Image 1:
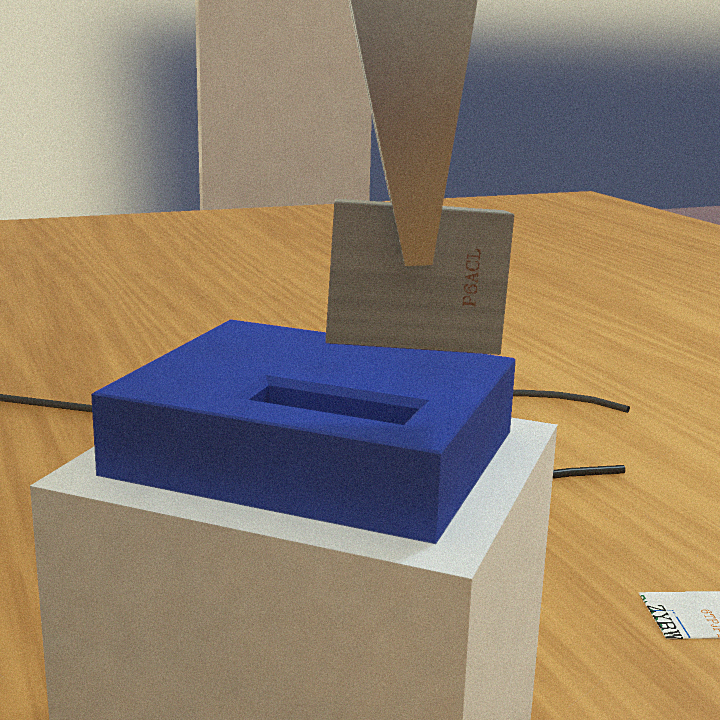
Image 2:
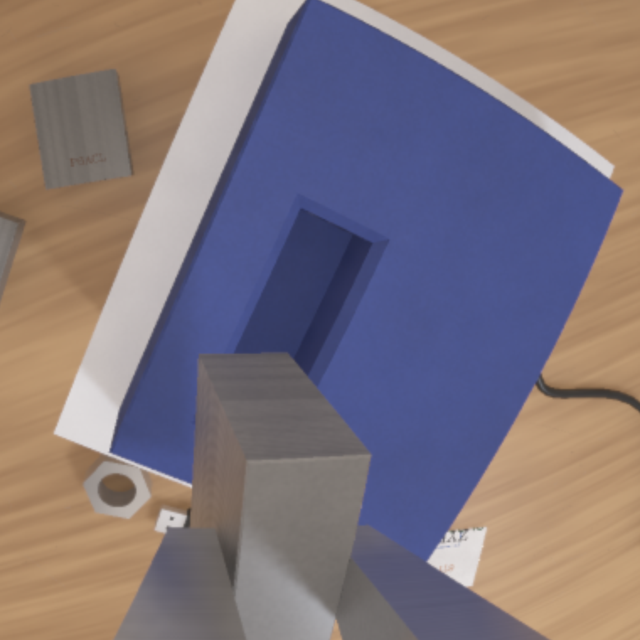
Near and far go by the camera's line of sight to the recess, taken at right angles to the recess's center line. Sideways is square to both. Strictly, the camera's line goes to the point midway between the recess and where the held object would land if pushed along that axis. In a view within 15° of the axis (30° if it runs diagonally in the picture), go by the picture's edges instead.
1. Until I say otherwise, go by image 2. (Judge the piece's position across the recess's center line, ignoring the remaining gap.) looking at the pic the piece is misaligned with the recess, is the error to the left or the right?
to the left

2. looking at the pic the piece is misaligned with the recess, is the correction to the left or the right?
to the right

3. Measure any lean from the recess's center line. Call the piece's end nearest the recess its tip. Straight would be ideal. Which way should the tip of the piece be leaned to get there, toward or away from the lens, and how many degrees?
Away from the lens, 5°

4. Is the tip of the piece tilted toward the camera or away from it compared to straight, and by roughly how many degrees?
Toward the camera, 5°

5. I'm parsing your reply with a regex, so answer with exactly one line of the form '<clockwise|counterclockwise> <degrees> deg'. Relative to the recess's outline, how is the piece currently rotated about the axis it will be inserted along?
counterclockwise 22 deg

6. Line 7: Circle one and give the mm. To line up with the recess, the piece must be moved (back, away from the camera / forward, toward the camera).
Forward, toward the camera, 13 mm

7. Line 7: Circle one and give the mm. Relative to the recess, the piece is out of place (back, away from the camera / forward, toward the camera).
Back, away from the camera, 13 mm

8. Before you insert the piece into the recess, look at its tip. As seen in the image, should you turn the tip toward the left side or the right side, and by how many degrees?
The right side, 5 degrees

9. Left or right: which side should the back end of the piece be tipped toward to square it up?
Left
